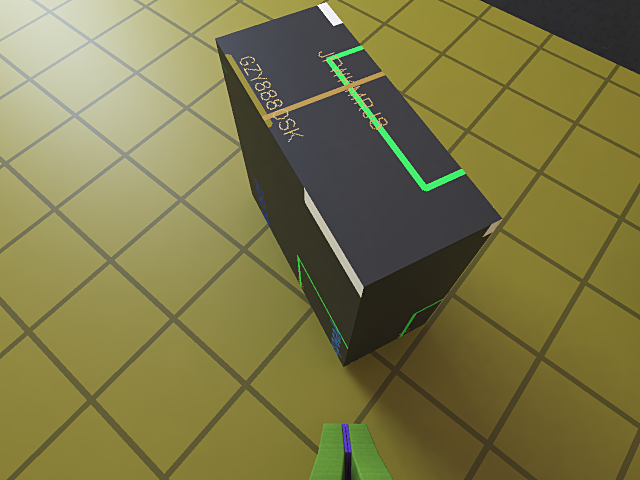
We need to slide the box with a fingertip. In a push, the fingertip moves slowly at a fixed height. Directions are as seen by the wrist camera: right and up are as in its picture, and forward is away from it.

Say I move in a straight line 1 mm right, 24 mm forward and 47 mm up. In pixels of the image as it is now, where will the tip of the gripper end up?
(342, 306)

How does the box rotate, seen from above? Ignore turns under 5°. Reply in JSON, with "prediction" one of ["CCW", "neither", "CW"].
{"prediction": "neither"}
